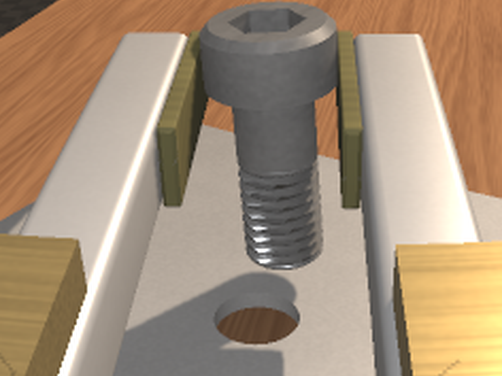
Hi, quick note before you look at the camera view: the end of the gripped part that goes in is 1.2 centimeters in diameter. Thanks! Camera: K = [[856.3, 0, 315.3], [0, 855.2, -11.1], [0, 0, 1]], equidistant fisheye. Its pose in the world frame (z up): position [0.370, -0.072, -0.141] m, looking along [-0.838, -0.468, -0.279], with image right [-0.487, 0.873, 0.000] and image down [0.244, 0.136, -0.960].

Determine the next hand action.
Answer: Swing the gripped part's upper end 3° right, pivoting on its lower end. Move the gripped part 4.5 mm left and 9.9 mm closer to the camera. Then guide it straight in.
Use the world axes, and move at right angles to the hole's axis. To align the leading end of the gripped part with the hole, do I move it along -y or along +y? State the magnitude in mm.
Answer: 1.6 mm +y
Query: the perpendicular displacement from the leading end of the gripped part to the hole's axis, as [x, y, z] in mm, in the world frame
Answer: [10.8, 1.6, 0.0]
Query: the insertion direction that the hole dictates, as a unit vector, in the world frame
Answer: [0.00, 0.00, -1.00]
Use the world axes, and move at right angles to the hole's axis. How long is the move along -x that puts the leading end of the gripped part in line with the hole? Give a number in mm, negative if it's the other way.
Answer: -10.8
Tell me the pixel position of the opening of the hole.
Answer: [256, 317]
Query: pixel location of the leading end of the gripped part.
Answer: [285, 249]
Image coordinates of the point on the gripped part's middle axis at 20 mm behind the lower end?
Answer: [275, 133]
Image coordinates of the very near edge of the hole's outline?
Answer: [257, 344]
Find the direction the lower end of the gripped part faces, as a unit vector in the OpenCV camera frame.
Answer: [0.05, 0.95, 0.30]
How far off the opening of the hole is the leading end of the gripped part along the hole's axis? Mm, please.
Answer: 5.5 mm
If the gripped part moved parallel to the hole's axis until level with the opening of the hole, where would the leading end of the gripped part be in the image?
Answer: [285, 278]
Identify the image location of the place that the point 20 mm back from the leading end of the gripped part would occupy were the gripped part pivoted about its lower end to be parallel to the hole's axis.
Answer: [282, 132]
